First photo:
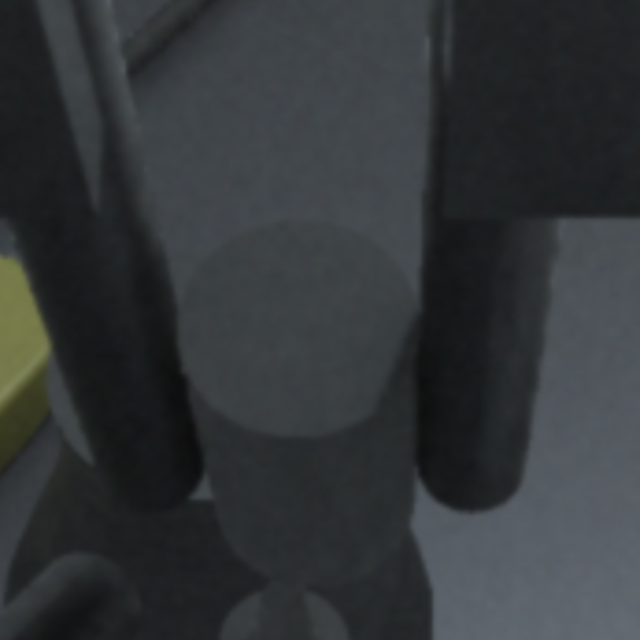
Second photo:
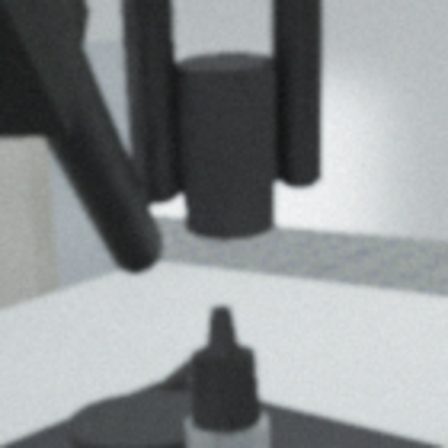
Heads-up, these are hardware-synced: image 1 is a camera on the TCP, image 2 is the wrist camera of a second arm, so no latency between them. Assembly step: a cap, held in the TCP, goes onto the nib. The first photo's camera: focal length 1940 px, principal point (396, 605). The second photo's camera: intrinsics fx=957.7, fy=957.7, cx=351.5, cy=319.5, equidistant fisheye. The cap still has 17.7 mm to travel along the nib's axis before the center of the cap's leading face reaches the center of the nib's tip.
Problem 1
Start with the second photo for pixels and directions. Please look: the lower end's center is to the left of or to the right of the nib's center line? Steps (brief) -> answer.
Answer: Lower end at (230, 223), nib at (220, 307)
Gap along the axis ≈ 17.7 mm
Pushed straight on, it lands at (234, 304)
Its miss has a component of 13.5 px right
Scale that way ≈ 4.63 px/mm
Offset = 13.5 / 4.63 = 2.9 mm
Answer: Right
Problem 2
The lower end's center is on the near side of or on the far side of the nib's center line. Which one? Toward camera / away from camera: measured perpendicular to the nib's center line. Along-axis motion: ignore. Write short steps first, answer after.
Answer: The second photo: lower end at (230, 223), nib at (220, 307)
The first photo: lower end at (315, 493), nib at (283, 597)
Let g be the gap along the axis, d the offset away from the second photo's camera, and s the offset to the right in the second photo
s ≈ 2.9 mm
In the second photo it looks 17.7 mm out along the axis: 0.96 g + 0.27 d = 17.7
In the first photo it looks 10.1 mm out along the axis: 0.5 g + 0.85 d - 0.19 s = 10.1
Solving: g = 17.9 mm, d = 2.0 mm
Answer: Far side
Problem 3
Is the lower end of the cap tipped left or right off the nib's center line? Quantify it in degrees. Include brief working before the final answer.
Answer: Lower end at (230, 223)
30 mm back along its center line: (225, 85)
If it were straight, that would be at (226, 82)
The difference has a component of 1.4 px left
At about 4.88 px/mm, that's 1.4 / 4.88 = 0.3 mm
Its upper end leans asin(0.3 / 30) = 1° that way, so its lower end points right
Answer: 1° right
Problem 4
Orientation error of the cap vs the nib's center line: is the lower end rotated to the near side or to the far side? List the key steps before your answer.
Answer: If it were straight, the cap would be seen about 79° from end-on
It's seen about 69° from end-on
Its upper end leans 79 - 69 = 10° to the near side, so its lower end points to the far side
Answer: Far side
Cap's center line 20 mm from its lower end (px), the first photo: (306, 406)
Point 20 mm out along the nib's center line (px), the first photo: (281, 494)
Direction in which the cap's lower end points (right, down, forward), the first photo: [0.00, 0.33, 0.94]
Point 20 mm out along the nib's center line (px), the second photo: (216, 215)
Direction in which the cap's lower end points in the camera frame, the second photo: [-0.01, 0.89, 0.45]
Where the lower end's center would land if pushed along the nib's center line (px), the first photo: (314, 584)
